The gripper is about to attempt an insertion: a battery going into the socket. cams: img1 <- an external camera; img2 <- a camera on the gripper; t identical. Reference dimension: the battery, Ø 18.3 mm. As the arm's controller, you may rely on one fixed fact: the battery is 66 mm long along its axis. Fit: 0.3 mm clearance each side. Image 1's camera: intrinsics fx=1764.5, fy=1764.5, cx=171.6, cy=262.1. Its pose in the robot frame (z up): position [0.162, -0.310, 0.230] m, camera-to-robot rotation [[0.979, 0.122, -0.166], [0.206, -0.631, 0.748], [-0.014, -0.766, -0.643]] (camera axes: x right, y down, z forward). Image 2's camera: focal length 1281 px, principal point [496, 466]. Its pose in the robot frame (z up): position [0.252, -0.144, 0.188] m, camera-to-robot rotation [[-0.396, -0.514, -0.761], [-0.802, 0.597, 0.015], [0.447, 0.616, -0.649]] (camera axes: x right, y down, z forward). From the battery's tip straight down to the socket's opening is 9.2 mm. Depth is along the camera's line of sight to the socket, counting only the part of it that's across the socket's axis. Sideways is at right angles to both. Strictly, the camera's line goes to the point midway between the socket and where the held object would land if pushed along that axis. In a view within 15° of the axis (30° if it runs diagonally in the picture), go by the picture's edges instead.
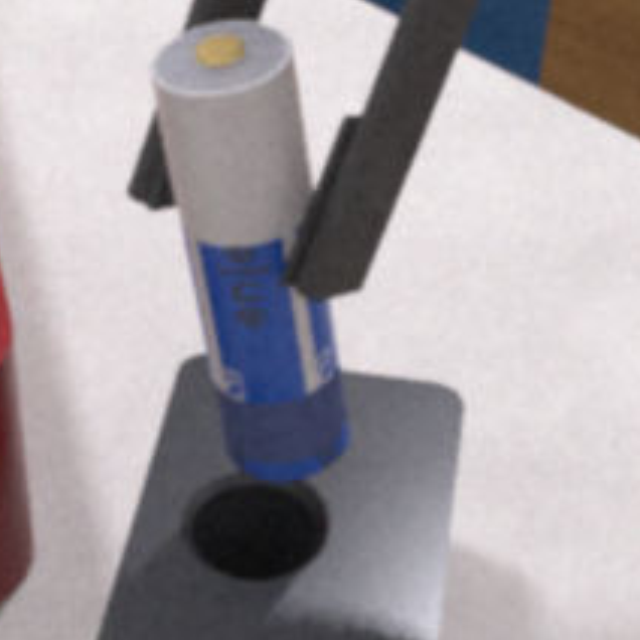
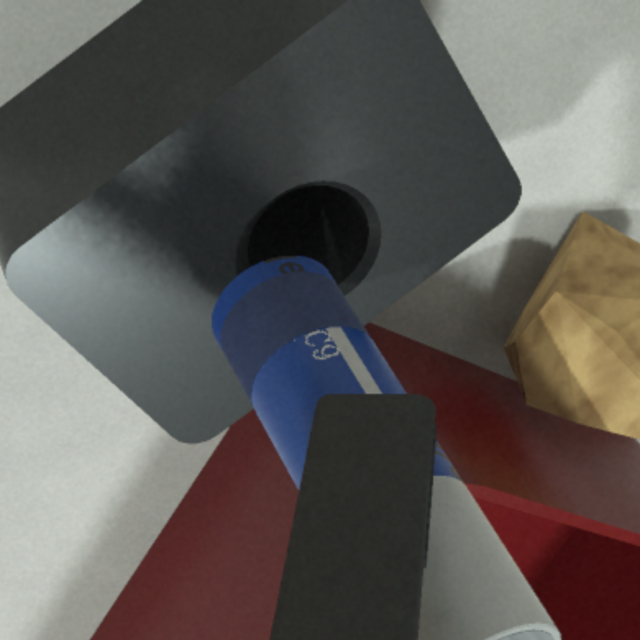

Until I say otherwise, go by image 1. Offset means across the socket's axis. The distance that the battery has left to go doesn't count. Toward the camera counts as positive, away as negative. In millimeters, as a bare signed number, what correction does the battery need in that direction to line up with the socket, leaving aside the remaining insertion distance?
8.5
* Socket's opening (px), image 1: [255, 524]
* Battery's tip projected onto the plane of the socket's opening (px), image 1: [286, 482]
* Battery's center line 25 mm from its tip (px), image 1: [264, 305]
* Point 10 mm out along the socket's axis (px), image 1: [256, 477]

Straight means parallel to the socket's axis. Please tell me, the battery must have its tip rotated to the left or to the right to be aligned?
To the left.

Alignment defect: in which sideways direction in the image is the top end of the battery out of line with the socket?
Left
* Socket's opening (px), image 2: [313, 248]
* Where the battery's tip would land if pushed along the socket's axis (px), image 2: [251, 271]
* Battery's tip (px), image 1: [288, 439]

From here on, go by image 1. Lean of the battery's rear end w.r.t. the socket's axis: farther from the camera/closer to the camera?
Farther
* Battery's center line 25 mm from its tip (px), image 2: [347, 430]
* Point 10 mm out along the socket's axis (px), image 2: [338, 283]
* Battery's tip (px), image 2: [272, 305]
